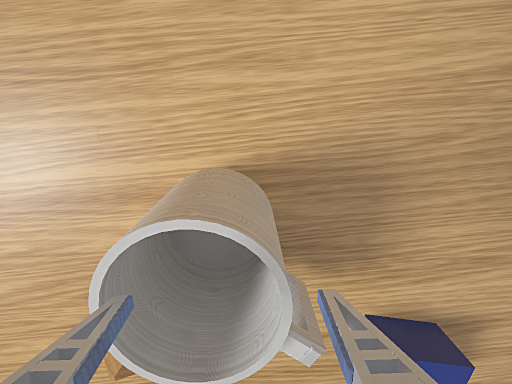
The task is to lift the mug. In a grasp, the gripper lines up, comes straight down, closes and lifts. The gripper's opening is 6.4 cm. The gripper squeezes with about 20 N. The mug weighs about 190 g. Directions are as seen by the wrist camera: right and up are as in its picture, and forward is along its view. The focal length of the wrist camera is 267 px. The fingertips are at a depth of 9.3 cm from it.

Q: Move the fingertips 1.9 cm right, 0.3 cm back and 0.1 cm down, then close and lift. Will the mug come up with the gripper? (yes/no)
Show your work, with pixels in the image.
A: Open fingertips: (185, 306) and (374, 300)
Their height above the table: 8.9 cm
Way in: clear.
Between the pads: nothing. They close 0.5 cm short of it.
Answer: no
